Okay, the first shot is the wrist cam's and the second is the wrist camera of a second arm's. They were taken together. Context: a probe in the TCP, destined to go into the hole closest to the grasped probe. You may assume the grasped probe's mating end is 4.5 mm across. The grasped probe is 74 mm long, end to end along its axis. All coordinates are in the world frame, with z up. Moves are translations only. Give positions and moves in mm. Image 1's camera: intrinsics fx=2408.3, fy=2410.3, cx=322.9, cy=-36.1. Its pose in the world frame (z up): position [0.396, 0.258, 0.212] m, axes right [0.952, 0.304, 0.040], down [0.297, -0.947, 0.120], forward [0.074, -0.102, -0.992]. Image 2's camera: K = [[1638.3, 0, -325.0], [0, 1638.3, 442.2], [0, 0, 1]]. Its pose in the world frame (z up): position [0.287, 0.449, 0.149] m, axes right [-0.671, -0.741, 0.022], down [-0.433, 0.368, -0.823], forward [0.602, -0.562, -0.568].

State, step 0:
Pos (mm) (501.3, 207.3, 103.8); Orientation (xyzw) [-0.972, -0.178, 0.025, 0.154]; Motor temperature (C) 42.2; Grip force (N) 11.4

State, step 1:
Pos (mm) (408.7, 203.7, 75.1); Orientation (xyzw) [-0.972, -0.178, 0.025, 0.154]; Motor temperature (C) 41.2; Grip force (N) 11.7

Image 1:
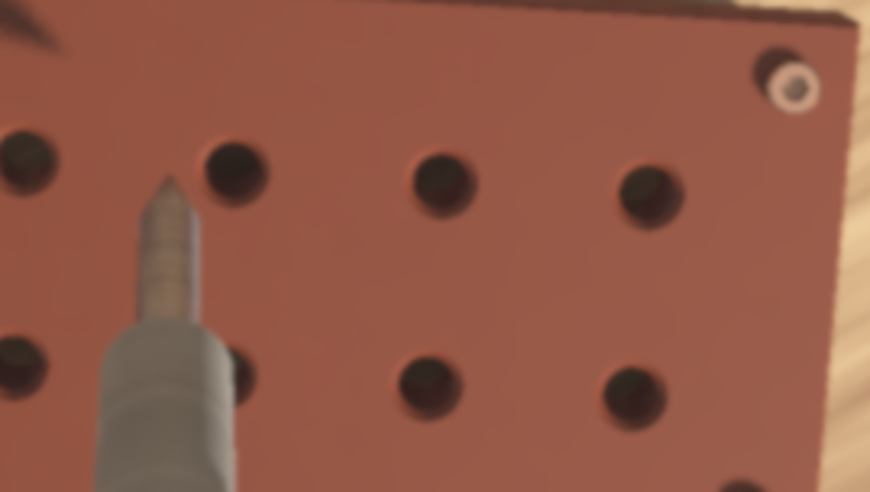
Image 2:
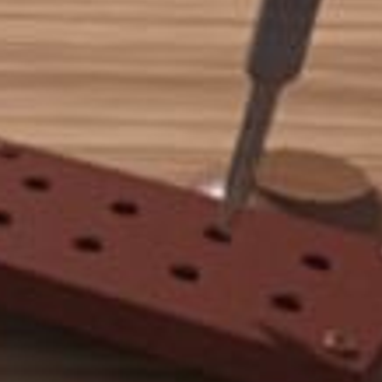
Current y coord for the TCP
203.7

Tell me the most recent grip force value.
11.7 N
